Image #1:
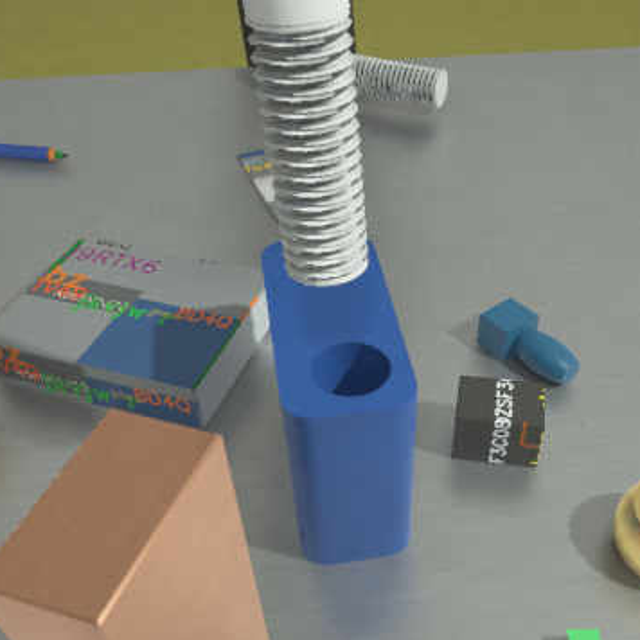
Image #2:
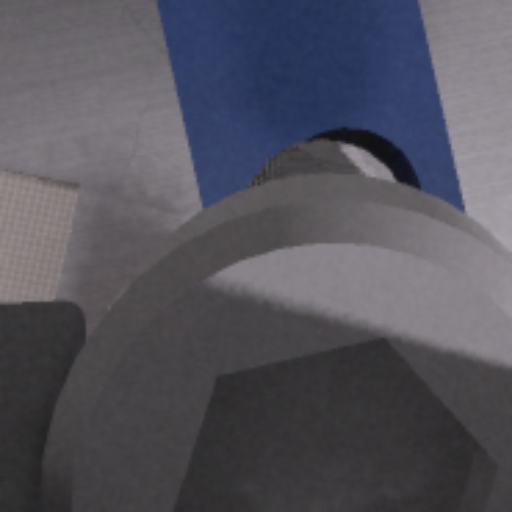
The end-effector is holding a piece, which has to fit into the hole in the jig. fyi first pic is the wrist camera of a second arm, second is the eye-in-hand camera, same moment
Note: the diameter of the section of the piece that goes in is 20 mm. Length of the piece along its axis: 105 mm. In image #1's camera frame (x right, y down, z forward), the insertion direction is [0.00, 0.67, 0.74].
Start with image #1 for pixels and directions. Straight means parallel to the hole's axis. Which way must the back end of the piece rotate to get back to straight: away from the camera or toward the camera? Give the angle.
Toward the camera, 4°
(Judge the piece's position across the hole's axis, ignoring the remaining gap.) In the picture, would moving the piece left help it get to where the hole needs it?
No
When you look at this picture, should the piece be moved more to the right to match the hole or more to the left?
right
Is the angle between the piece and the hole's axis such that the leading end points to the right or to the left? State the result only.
right
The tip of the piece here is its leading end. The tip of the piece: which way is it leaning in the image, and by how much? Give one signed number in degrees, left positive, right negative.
-3°
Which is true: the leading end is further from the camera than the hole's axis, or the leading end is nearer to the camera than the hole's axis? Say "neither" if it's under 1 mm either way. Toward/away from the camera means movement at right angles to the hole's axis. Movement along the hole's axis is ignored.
further
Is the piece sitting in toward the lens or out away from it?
out
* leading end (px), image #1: (327, 265)
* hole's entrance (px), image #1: (350, 368)
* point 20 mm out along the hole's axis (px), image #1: (348, 306)
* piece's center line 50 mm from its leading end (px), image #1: (299, 31)
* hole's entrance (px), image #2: (346, 204)
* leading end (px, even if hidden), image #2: (323, 221)
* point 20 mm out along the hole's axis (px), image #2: (358, 236)
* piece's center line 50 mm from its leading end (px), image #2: (325, 303)
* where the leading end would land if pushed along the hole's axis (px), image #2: (311, 177)
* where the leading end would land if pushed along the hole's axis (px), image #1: (333, 358)
